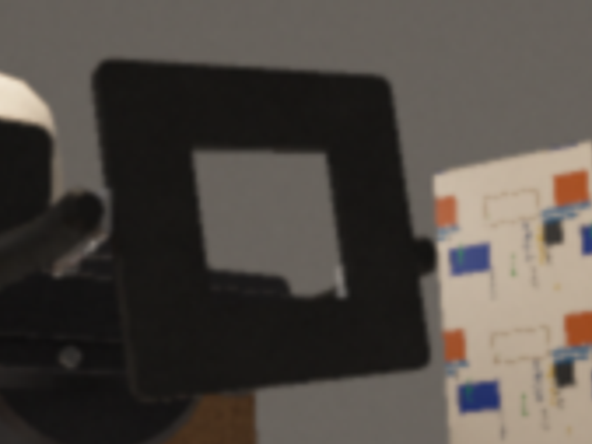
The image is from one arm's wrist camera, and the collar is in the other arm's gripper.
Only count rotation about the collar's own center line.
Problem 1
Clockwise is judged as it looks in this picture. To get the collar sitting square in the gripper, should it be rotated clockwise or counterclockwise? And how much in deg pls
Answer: 8 degrees clockwise
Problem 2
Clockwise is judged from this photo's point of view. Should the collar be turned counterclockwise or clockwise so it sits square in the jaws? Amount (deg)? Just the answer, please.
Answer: 8 degrees clockwise
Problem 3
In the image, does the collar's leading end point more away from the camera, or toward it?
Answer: Toward
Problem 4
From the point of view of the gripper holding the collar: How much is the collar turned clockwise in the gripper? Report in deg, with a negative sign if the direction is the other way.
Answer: 8
